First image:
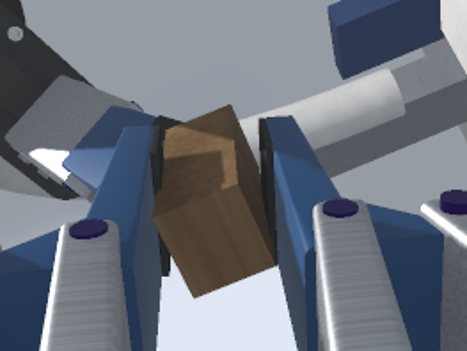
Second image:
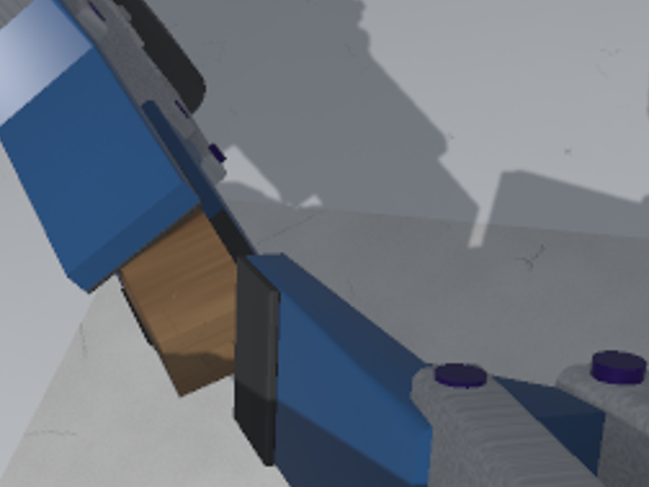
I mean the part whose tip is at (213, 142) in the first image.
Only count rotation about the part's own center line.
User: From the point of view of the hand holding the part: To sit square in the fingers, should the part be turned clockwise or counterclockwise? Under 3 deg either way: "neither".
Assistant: clockwise
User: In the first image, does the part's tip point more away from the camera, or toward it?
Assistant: away
